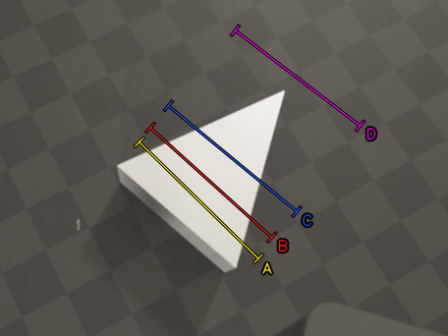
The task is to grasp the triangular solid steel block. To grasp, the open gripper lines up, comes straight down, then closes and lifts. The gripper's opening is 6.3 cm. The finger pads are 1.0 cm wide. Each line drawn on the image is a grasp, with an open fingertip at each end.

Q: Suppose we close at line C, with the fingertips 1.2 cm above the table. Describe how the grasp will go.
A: It's held firmly, and lifts cleanly.
